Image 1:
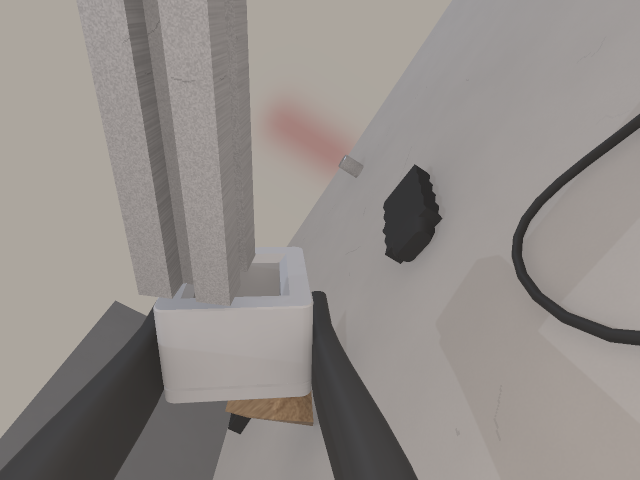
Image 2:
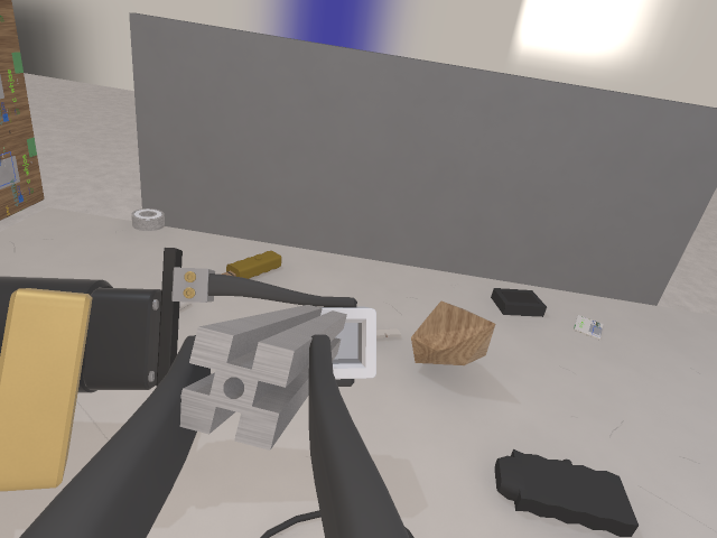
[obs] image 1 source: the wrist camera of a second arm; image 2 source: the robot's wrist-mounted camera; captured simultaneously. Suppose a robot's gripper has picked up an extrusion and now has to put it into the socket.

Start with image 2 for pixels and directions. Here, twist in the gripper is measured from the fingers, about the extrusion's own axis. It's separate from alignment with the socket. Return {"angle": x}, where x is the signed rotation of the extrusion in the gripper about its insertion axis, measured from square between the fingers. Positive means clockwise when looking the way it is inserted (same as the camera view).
{"angle": 13}
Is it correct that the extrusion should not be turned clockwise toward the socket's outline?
Yes
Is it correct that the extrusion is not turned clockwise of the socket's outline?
No
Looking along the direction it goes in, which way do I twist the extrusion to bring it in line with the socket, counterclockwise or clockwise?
Twist it 13° counterclockwise.
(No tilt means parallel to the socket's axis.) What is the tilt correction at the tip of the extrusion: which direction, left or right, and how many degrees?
Left, 9°
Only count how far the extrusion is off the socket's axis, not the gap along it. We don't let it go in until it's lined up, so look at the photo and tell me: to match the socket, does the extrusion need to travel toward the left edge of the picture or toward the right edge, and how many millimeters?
Toward the right edge, 9.7 mm
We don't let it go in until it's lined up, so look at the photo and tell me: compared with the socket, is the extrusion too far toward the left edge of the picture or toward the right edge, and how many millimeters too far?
Toward the left edge, 9.7 mm
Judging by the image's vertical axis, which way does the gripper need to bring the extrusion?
Down
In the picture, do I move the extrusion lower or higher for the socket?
Move it lower in the picture.
